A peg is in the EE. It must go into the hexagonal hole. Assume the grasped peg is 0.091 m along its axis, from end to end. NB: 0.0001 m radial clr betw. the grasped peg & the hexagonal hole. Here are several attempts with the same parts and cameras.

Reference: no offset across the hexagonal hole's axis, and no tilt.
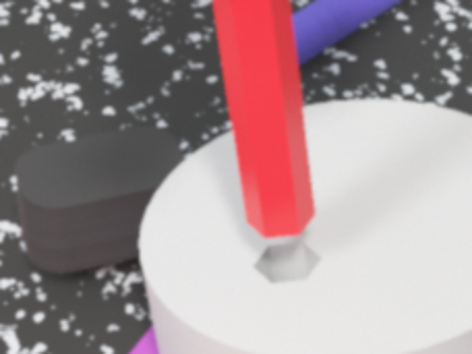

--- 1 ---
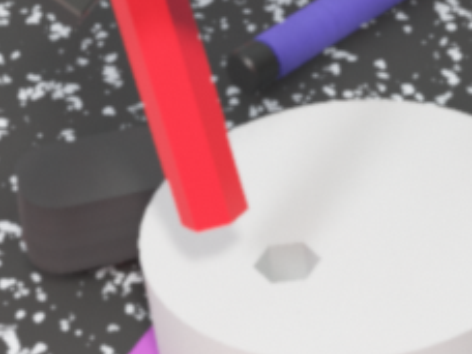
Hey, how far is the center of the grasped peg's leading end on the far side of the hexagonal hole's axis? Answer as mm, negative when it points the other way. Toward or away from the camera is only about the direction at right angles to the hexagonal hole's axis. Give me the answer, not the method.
-4.4
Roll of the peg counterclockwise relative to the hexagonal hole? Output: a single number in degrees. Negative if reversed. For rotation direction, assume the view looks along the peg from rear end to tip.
0
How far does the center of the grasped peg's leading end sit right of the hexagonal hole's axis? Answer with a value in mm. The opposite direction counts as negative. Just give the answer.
-15.9
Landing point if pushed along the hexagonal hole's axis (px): [226, 282]
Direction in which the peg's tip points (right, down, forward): [0.26, 0.91, 0.33]

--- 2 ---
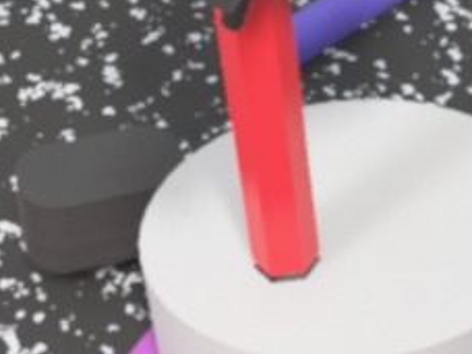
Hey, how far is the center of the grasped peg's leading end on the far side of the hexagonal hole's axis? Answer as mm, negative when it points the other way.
-0.1
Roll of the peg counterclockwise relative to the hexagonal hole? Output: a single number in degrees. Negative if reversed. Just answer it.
0
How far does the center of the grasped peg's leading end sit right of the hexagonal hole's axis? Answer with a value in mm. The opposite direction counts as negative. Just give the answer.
-0.1
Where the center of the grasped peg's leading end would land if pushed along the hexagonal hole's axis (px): [286, 262]
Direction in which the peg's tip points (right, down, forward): [0.11, 0.80, 0.59]

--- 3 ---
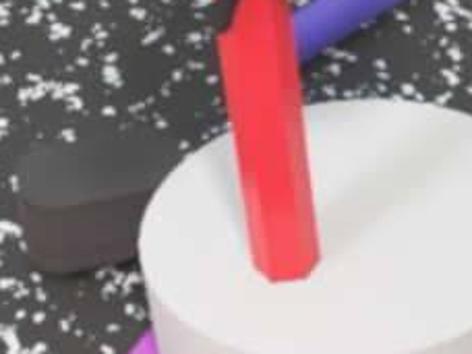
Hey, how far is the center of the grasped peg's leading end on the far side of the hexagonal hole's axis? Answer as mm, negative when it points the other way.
-0.1
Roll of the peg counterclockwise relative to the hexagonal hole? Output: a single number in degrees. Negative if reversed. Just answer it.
0
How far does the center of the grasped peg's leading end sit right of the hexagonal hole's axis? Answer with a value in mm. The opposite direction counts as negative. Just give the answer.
-0.1
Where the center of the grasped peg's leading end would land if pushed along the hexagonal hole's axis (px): [286, 262]
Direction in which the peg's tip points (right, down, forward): [0.11, 0.79, 0.60]

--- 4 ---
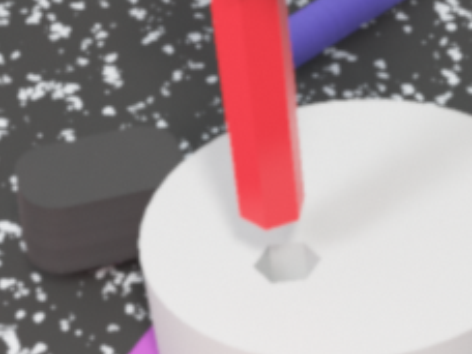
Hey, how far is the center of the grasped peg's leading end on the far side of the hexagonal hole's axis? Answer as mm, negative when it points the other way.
1.1
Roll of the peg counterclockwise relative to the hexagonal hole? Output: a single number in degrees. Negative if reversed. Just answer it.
17
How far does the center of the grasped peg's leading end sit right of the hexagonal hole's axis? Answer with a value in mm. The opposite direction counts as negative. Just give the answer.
-1.7
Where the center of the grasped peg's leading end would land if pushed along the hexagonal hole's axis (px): [279, 260]
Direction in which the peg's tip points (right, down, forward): [0.09, 0.73, 0.68]

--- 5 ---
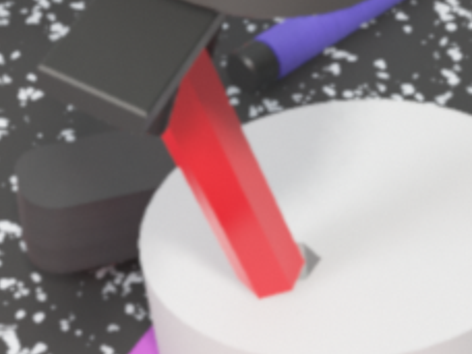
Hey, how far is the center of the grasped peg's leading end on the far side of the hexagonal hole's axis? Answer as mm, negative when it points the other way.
-6.1
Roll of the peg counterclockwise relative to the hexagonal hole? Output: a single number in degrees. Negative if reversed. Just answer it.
3
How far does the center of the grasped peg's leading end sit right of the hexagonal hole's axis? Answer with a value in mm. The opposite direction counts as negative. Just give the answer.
-4.1
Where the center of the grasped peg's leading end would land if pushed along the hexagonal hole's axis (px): [273, 280]
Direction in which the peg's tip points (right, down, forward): [0.26, 0.55, 0.79]

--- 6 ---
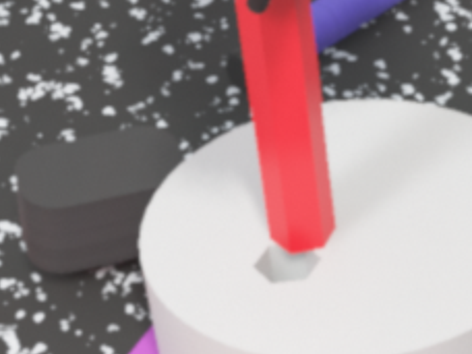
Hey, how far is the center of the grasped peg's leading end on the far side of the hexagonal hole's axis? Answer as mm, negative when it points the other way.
10.7
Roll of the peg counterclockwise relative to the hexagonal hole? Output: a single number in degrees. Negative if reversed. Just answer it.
6
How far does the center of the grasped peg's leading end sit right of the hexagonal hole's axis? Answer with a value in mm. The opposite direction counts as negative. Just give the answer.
4.9
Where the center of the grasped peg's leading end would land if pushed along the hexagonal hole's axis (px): [303, 233]
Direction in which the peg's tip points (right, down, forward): [0.11, 0.79, 0.60]

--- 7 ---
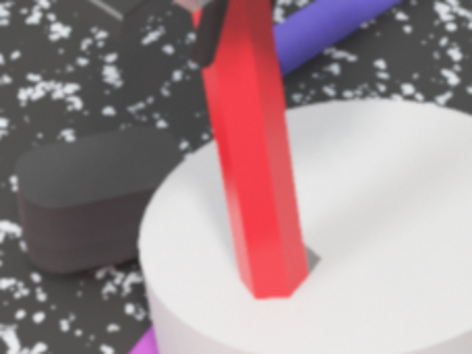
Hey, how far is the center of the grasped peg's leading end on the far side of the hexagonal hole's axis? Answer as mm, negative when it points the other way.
-6.3
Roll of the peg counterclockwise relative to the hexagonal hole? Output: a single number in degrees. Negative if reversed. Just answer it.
-6
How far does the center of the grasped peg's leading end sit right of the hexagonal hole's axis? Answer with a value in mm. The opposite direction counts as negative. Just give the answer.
-3.8
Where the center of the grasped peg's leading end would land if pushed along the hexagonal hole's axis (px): [274, 280]
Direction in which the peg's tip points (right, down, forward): [0.12, 0.75, 0.65]
